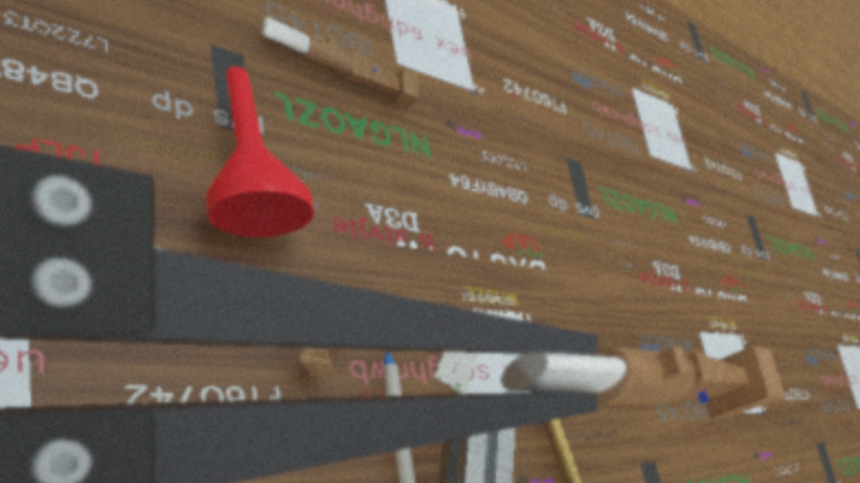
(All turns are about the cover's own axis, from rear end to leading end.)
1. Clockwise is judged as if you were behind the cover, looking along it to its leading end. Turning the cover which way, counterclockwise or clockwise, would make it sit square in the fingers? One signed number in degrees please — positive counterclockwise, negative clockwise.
-20
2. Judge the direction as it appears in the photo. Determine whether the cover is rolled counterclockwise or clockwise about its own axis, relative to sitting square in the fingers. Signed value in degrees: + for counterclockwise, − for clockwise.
20
